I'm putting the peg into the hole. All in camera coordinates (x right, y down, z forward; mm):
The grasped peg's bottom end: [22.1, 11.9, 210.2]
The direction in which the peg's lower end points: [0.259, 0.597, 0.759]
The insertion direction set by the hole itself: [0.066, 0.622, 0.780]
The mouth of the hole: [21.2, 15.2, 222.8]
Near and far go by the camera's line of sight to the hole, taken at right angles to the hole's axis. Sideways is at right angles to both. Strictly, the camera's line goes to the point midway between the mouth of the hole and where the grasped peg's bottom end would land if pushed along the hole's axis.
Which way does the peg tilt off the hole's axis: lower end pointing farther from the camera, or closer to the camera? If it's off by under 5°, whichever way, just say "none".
none
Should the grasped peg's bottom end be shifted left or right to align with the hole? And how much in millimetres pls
left, 2.1 mm
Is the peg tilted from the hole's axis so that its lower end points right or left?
right
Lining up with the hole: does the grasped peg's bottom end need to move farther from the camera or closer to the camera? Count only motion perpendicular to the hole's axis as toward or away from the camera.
farther
